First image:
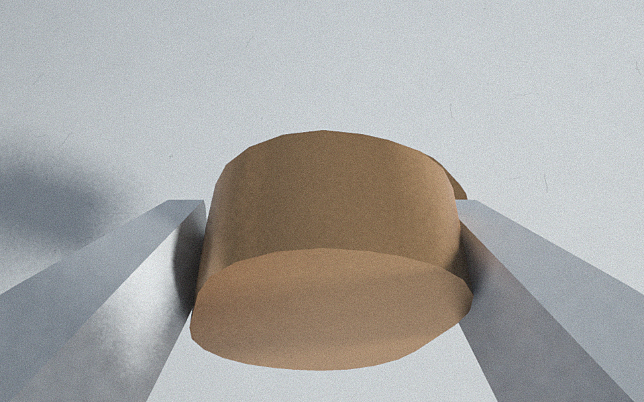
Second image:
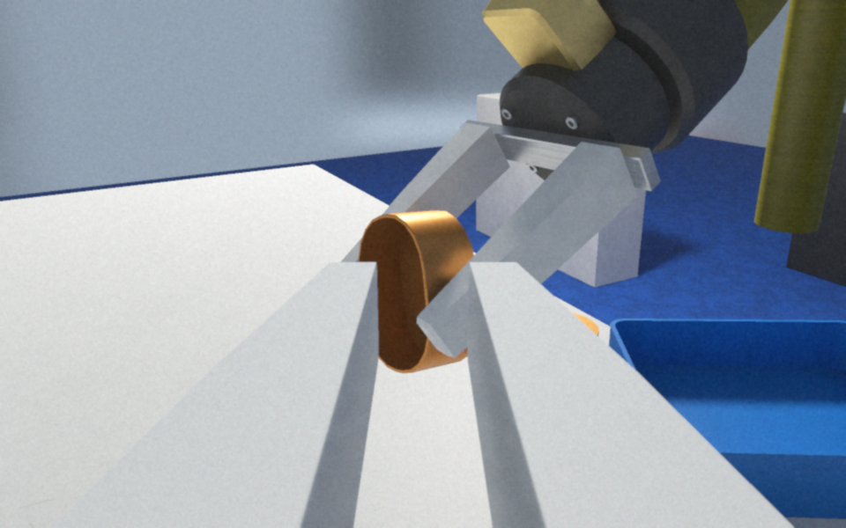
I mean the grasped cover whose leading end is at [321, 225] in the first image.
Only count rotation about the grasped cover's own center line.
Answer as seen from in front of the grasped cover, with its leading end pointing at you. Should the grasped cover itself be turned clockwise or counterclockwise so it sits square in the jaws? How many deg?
clockwise, 17.6°
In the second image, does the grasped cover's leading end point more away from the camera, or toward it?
toward
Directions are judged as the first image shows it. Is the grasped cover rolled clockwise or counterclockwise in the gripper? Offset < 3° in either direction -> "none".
clockwise
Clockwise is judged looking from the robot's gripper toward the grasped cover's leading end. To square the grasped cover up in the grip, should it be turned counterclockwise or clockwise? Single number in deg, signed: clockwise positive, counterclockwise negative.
-17.6
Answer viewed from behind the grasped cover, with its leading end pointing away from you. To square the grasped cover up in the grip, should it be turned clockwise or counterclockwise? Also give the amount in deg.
counterclockwise, 17.6°
